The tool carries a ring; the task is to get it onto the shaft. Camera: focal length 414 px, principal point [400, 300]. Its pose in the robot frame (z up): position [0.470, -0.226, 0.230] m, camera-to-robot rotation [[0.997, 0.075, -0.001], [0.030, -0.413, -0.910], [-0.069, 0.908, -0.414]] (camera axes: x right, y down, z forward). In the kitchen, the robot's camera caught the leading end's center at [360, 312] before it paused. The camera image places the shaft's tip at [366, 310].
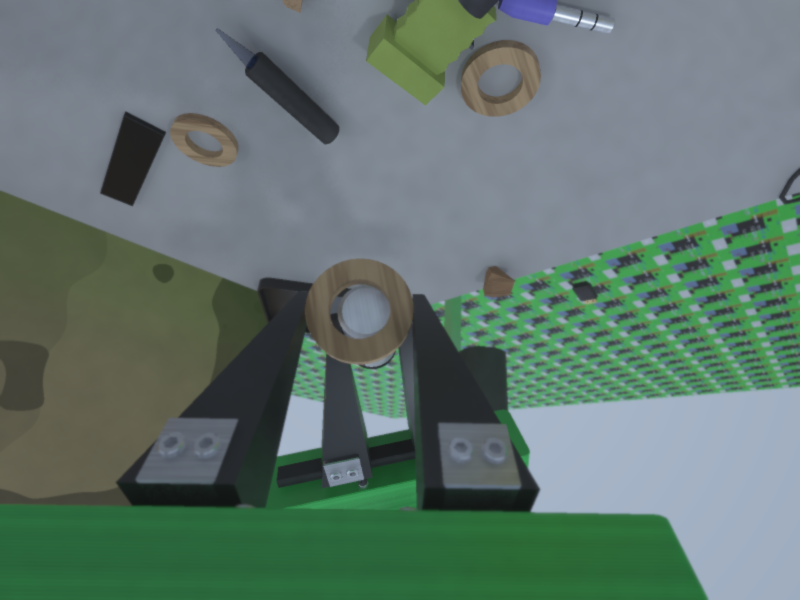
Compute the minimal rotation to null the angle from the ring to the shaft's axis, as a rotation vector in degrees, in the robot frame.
[0, 0, 0]
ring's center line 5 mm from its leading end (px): [359, 308]
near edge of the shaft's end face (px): [371, 333]
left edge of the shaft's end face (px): [342, 315]
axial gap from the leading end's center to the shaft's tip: 1 mm
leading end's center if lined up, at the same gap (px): [366, 309]
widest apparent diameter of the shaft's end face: 48 px
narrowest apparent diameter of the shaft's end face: 46 px

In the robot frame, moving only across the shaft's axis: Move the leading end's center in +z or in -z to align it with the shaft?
-z

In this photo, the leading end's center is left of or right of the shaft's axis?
left

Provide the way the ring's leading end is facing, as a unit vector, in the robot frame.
[0.00, -0.99, -0.11]

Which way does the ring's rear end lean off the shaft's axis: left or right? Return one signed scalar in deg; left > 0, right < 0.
0

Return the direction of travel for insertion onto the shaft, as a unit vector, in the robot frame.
[-0.01, -0.99, -0.12]
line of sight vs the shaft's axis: 16°
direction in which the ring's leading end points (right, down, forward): [-0.02, 0.31, 0.95]
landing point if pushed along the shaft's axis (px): [360, 313]
